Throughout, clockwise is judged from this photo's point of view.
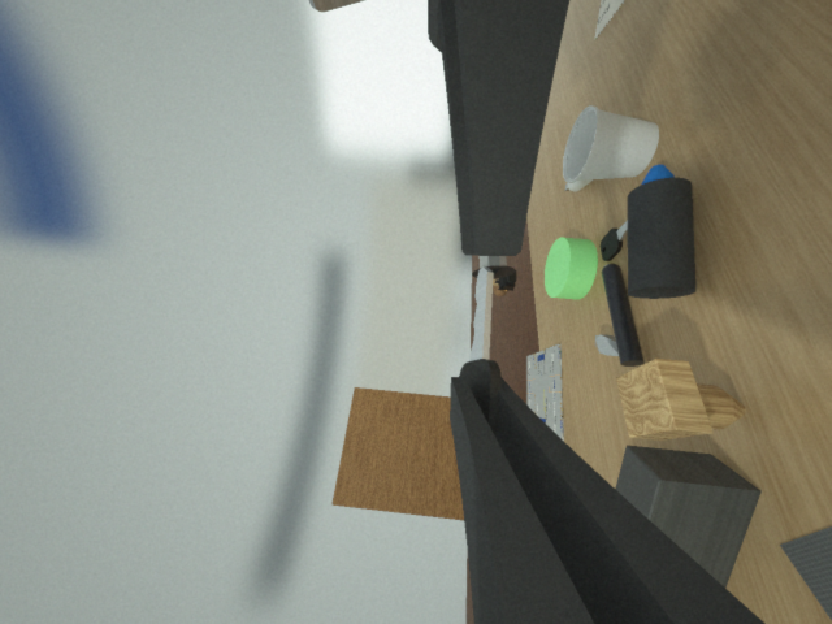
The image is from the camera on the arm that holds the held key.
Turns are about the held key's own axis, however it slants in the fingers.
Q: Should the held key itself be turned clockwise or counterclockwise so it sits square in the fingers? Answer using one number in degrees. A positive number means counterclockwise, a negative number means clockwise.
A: 15
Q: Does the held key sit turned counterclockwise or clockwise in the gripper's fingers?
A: Clockwise
